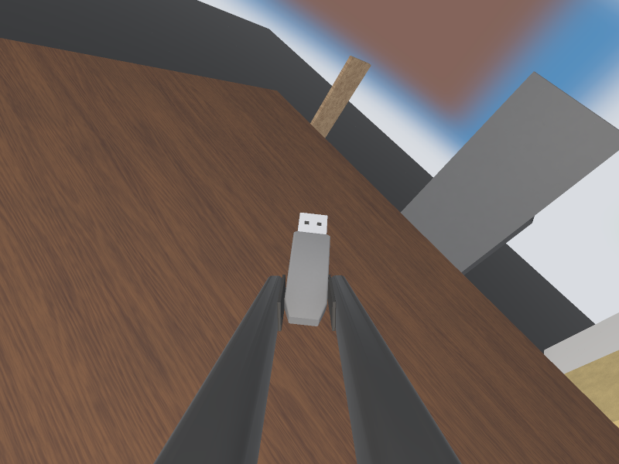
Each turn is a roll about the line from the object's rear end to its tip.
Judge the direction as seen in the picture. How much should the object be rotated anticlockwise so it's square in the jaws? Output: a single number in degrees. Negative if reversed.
4

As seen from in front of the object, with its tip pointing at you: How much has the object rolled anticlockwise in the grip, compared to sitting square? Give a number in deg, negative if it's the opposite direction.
4

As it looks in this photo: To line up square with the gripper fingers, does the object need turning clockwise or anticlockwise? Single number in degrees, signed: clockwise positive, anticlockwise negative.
-4

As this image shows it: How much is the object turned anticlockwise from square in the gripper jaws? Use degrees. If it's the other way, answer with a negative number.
-4
